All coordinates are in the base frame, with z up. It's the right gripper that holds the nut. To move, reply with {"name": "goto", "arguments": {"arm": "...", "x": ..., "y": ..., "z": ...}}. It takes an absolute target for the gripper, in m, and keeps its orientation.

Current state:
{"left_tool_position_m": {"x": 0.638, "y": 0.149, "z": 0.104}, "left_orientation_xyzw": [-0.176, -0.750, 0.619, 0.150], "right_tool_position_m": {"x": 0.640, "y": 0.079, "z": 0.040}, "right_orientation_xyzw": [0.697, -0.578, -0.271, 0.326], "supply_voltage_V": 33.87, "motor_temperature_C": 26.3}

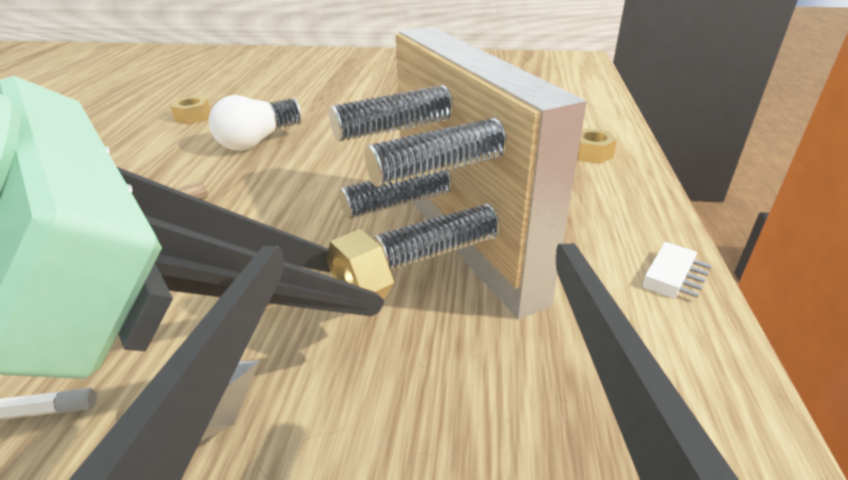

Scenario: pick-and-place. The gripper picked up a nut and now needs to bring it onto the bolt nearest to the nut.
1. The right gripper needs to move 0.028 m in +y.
{"name": "goto", "arguments": {"arm": "right", "x": 0.640, "y": 0.107, "z": 0.040}}
